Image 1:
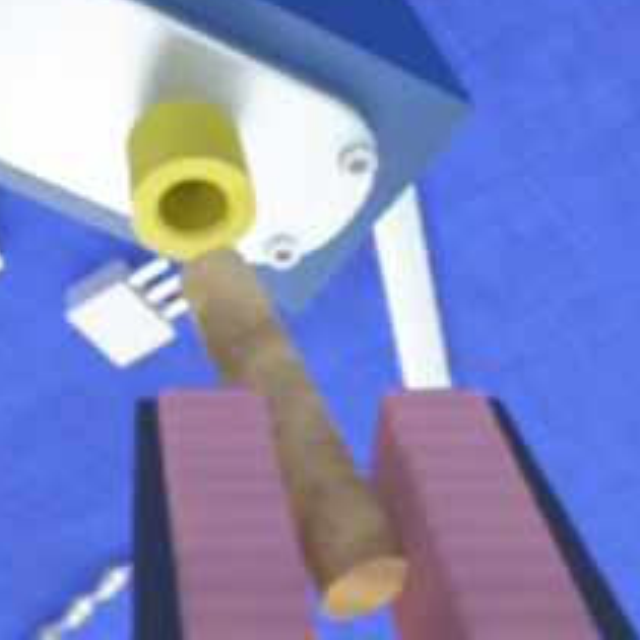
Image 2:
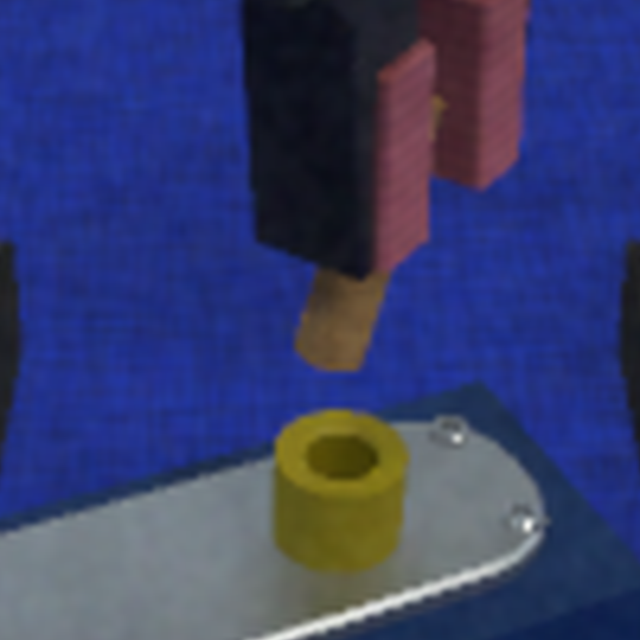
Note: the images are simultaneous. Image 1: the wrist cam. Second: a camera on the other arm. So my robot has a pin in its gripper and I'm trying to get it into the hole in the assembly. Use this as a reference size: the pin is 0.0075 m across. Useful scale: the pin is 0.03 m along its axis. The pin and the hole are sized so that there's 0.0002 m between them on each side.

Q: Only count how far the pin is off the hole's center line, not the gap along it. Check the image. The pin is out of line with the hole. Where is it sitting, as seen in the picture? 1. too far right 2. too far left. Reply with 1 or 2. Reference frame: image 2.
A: 2
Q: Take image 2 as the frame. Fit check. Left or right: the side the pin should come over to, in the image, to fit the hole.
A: Right
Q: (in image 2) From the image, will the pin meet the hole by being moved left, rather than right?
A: No
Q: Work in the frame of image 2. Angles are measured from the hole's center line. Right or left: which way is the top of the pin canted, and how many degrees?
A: Right, 12 degrees
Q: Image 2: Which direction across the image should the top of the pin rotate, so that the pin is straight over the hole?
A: Left
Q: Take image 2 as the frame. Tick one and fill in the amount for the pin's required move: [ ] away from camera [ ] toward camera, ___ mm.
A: Toward camera, 1.6 mm
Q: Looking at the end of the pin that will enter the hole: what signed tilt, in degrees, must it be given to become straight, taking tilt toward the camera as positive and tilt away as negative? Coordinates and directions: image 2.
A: -10°
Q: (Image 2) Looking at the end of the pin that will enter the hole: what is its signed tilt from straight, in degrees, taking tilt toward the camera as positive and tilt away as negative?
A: 10°
